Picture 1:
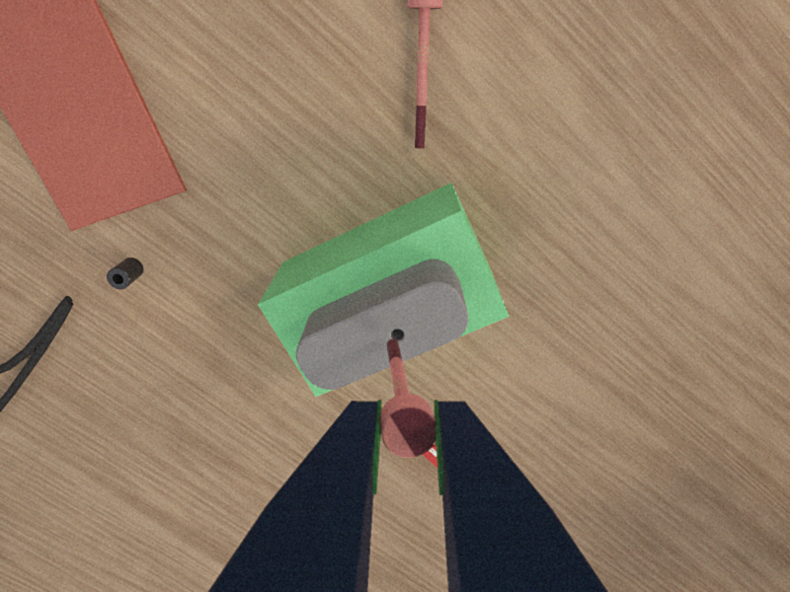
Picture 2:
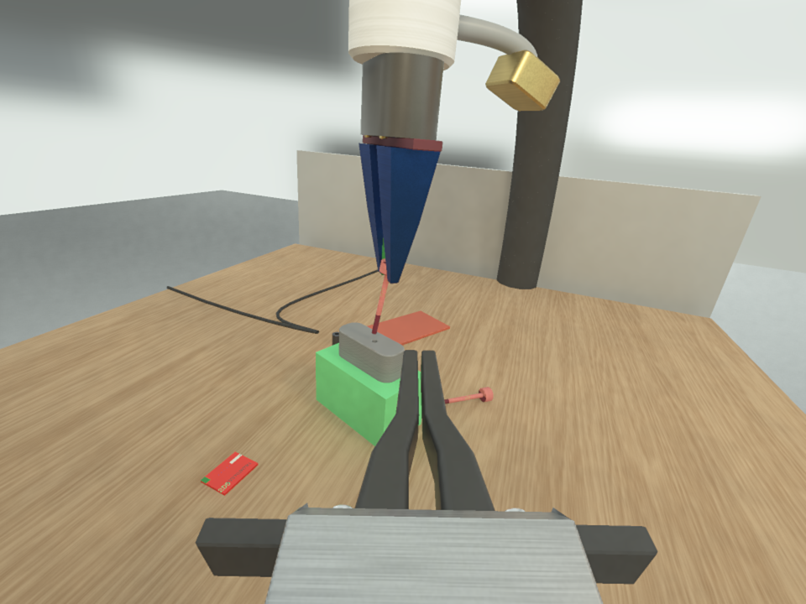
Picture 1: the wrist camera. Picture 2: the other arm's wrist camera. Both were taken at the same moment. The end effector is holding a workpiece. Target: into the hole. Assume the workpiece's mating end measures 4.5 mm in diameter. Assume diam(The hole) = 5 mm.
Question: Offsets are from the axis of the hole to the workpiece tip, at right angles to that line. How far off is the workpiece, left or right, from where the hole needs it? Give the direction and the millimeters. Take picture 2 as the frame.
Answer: 1 mm left

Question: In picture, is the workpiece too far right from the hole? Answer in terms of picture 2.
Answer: No

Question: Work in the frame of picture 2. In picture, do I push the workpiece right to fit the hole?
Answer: Yes

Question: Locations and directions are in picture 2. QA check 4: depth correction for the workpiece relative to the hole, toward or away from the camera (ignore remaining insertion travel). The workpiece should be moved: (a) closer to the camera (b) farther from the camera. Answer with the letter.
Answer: a

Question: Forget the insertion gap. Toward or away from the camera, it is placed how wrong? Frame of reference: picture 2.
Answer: Too far away from the camera

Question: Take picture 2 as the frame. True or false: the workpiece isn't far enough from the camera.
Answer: False

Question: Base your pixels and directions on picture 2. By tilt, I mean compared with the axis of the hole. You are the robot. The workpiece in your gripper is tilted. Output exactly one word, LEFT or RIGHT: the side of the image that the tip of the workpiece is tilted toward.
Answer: LEFT

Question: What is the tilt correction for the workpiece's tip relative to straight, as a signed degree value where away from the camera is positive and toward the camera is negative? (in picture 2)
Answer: -2.5°

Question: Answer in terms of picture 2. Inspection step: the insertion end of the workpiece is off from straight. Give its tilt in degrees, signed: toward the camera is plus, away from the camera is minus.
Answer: -2.5°

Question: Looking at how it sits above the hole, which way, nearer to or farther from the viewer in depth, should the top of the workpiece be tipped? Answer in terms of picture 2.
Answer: Away from the viewer
